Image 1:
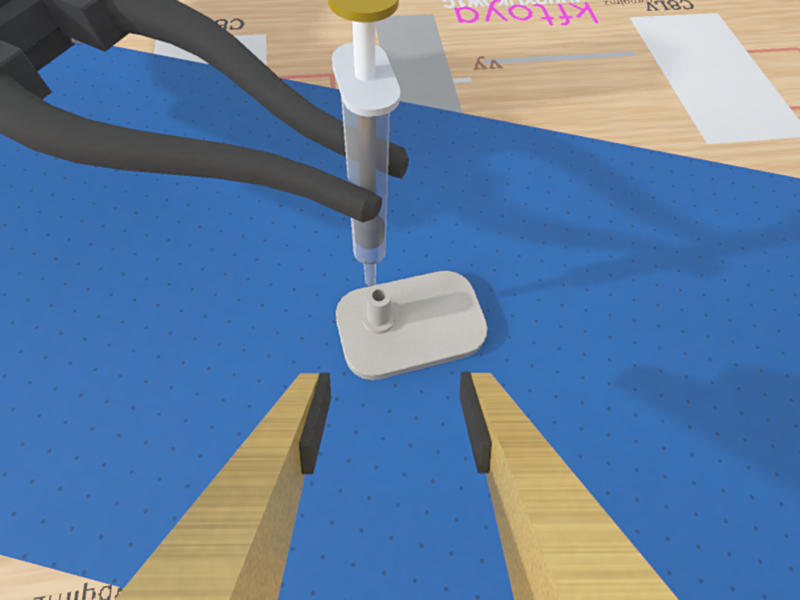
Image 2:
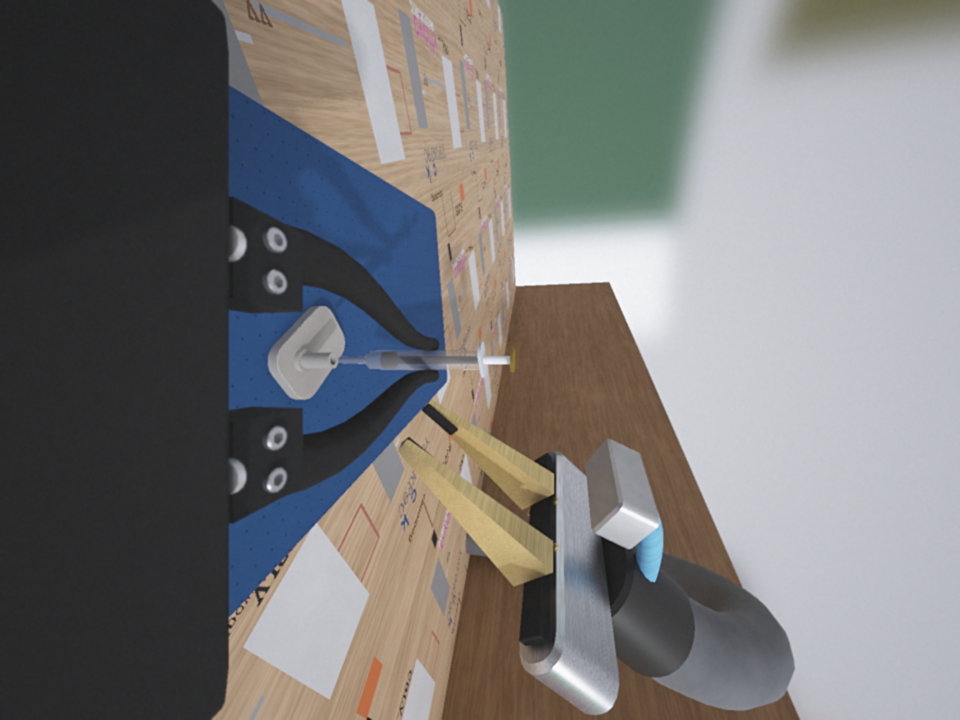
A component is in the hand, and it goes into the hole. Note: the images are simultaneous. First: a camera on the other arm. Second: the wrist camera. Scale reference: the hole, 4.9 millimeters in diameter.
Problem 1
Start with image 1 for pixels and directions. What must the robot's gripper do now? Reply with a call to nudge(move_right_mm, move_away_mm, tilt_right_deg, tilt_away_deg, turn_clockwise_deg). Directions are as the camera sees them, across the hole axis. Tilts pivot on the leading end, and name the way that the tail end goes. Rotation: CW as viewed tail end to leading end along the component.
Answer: nudge(2.9, -2.0, 0, 0, 0)
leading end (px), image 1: [370, 281]
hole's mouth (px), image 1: [378, 295]
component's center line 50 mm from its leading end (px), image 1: [368, 181]
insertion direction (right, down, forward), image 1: [-0.04, 0.46, 0.89]
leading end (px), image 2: [339, 359]
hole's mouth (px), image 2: [333, 360]
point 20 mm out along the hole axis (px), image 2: [365, 360]
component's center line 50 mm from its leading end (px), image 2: [426, 359]
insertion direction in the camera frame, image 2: [-0.98, 0.00, 0.19]
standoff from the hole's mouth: 6.4 mm
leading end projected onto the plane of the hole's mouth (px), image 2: [329, 359]
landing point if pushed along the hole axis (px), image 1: [370, 290]
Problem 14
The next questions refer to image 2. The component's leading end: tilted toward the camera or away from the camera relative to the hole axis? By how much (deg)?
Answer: 0.0 degrees
